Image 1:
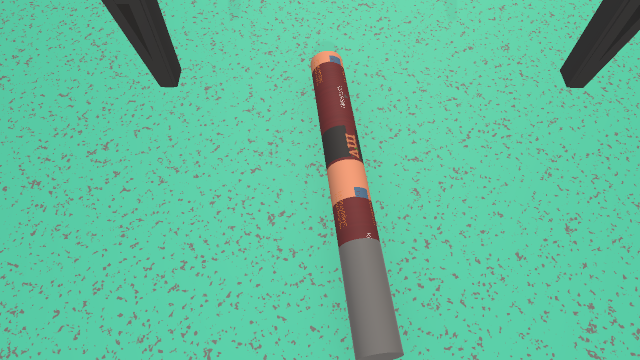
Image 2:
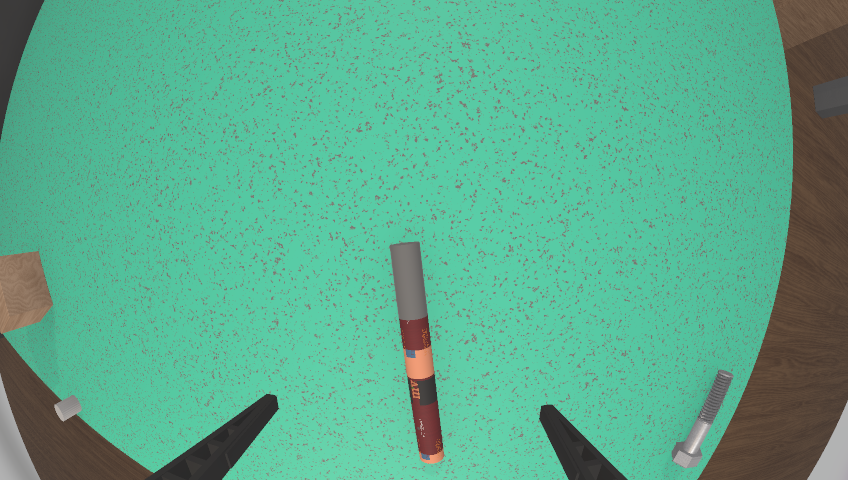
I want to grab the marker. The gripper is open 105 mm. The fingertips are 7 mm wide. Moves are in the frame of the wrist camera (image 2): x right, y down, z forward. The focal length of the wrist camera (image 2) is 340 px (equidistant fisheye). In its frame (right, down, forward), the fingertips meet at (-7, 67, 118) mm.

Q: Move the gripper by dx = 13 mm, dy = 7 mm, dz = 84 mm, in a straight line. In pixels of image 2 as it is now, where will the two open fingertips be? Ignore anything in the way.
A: (350, 355) and (516, 358)

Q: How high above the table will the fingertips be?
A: -7 mm

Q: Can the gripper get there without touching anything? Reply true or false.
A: false

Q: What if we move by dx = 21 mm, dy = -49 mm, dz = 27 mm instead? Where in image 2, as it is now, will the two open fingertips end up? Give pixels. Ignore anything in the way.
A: (335, 278) and (570, 280)
